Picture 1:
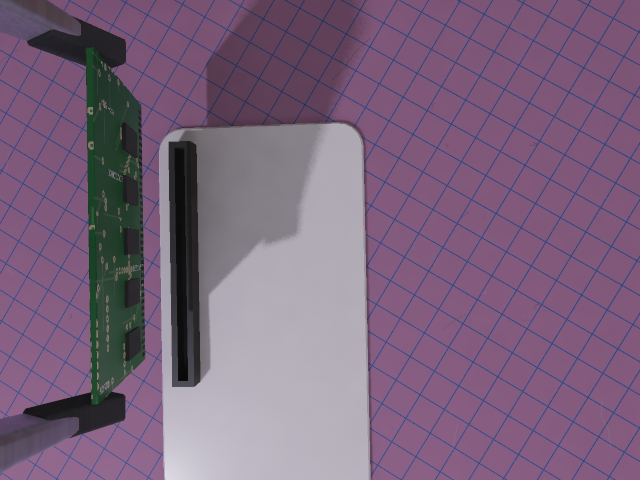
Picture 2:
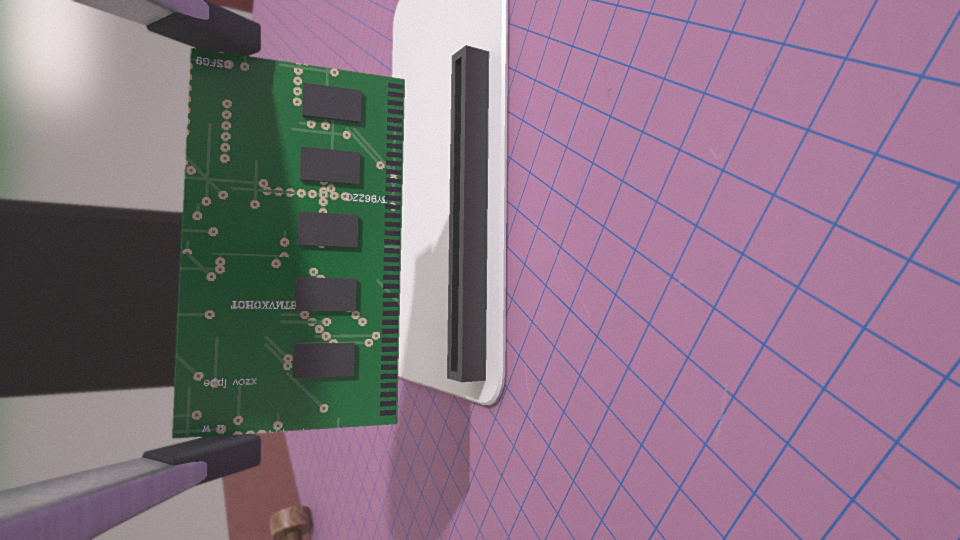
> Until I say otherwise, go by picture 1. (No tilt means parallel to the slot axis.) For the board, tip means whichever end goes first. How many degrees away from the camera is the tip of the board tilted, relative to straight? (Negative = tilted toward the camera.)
10.9°

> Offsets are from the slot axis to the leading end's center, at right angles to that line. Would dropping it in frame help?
Yes

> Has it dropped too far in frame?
No

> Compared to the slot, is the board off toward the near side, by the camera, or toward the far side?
Toward the far side, 7 mm.

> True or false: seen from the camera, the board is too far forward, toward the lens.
False
